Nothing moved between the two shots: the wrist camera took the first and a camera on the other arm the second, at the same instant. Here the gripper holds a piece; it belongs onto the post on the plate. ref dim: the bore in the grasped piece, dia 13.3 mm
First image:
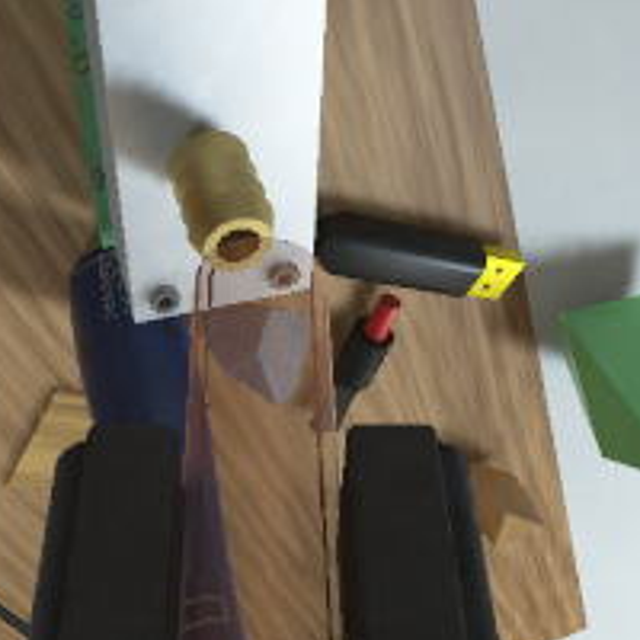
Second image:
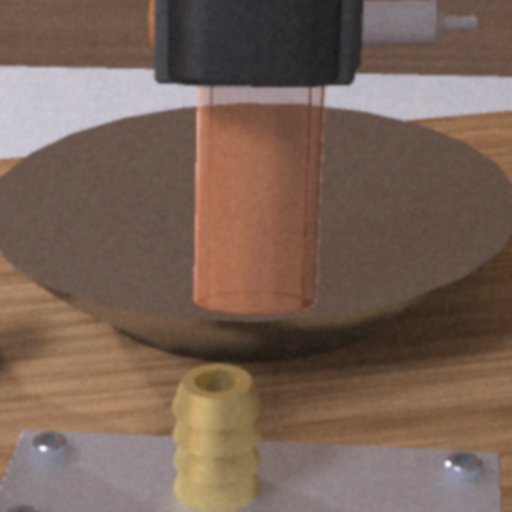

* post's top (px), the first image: (238, 245)
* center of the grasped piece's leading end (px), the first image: (260, 282)
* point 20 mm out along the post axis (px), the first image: (278, 352)
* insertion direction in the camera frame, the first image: [-0.25, -0.66, 0.70]
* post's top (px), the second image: (216, 381)
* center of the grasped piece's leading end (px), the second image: (255, 302)
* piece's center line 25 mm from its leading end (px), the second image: (260, 116)
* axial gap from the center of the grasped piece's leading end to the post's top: 0.012 m
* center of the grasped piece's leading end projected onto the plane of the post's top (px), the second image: (254, 381)
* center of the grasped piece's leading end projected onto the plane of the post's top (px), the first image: (236, 217)
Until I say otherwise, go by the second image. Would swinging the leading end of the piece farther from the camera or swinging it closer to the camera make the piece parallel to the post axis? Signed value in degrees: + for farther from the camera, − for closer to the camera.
15
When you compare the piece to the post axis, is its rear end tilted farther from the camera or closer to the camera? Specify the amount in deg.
farther, 15 deg
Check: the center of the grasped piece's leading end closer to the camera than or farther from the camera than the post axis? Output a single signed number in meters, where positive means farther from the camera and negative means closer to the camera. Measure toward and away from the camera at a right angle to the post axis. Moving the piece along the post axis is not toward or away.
0.000
